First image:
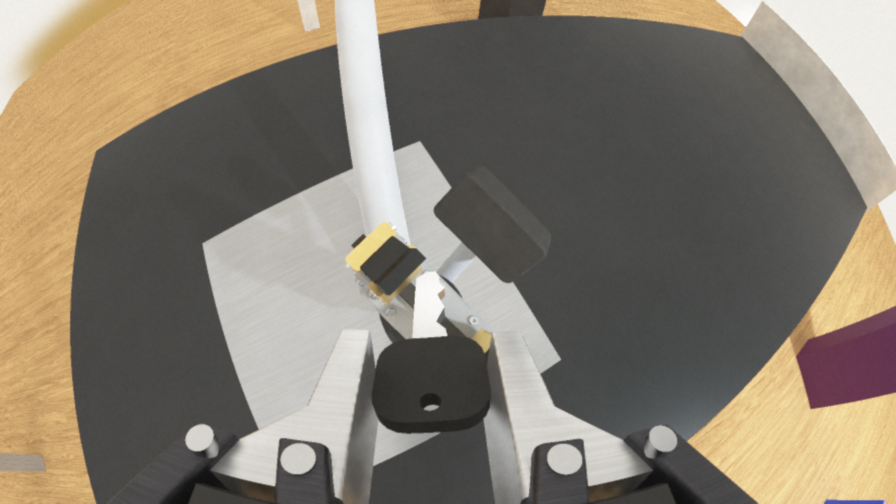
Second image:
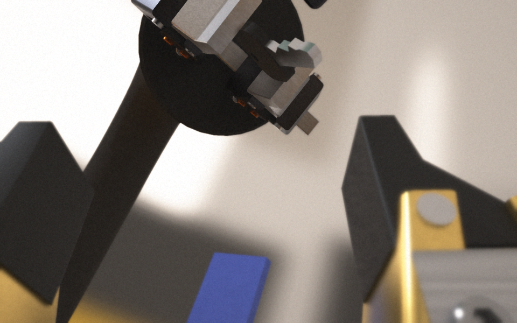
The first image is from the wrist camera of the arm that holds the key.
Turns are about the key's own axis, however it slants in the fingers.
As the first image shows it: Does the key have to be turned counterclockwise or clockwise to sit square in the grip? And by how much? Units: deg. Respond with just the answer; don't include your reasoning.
Clockwise, 6°
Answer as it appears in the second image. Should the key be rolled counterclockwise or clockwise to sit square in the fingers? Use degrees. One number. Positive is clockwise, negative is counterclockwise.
-6
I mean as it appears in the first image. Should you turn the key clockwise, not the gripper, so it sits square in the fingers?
Yes
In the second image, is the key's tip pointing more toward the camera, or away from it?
Toward
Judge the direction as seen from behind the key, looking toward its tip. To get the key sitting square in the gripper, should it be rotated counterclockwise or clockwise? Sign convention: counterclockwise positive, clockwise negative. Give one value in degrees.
-6
